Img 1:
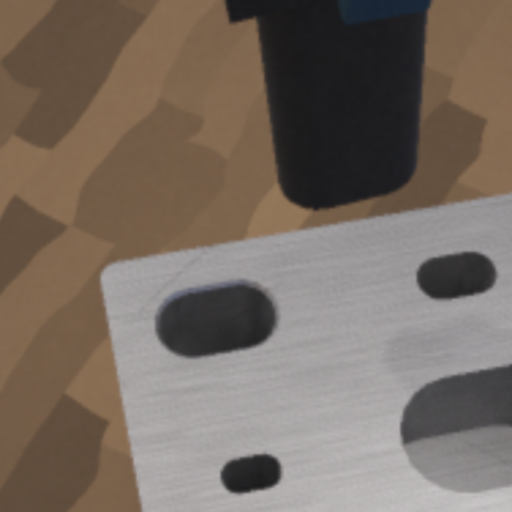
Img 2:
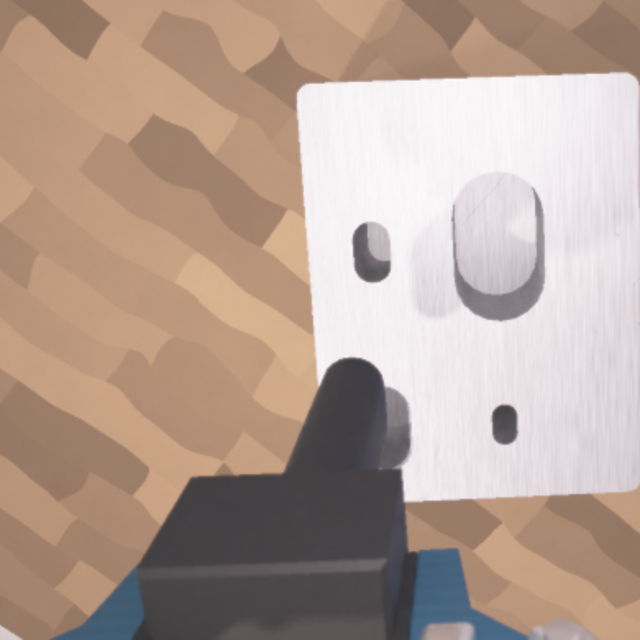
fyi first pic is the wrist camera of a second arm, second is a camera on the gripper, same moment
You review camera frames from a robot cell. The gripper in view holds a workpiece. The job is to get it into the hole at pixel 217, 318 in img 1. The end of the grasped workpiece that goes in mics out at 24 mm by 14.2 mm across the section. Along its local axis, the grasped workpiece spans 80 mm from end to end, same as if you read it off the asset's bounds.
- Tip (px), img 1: (347,167)
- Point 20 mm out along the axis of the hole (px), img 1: (215,266)
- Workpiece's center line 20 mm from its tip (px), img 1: (344,87)
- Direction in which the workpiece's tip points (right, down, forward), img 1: [0.11, 0.33, 0.94]
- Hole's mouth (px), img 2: (382,429)
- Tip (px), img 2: (355,405)
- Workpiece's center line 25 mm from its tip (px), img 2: (337,462)
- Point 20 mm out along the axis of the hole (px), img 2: (374,459)
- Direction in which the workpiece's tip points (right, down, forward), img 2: [-0.02, -0.29, 0.96]
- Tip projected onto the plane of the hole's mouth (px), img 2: (376,350)
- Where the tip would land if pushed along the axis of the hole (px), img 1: (326,296)

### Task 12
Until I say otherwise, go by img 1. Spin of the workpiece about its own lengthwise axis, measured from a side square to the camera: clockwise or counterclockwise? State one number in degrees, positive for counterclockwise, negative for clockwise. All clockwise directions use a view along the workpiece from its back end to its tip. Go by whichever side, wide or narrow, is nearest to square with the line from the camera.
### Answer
12

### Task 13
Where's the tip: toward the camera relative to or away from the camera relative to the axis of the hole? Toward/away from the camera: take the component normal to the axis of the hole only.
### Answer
Away

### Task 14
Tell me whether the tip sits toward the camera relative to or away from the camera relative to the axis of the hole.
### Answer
Away

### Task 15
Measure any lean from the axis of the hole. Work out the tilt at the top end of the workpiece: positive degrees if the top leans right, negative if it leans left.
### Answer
-7°

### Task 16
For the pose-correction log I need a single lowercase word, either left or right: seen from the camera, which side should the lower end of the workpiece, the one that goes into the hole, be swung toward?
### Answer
left
